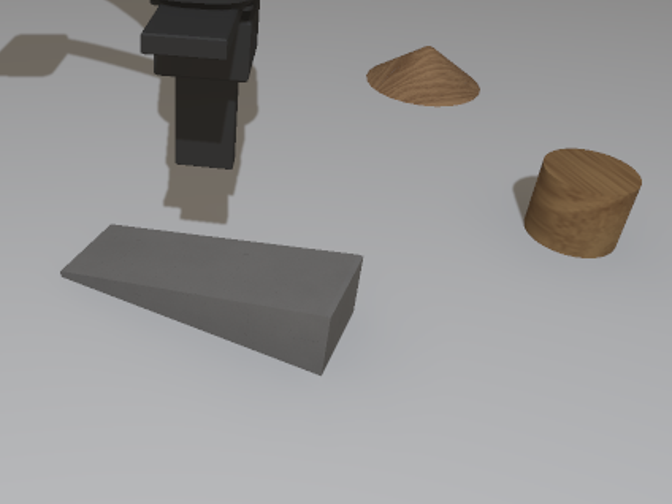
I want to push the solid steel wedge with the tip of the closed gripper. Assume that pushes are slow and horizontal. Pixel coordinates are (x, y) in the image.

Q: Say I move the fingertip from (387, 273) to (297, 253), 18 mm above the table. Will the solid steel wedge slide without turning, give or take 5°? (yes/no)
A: yes
